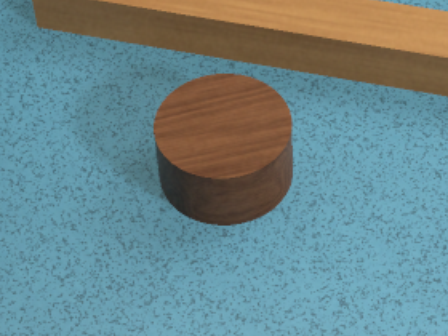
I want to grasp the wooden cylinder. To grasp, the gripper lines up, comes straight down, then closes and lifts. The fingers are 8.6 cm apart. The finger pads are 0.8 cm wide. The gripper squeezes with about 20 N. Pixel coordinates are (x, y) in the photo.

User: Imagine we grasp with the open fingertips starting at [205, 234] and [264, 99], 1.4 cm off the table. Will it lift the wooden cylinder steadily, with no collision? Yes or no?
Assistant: Yes
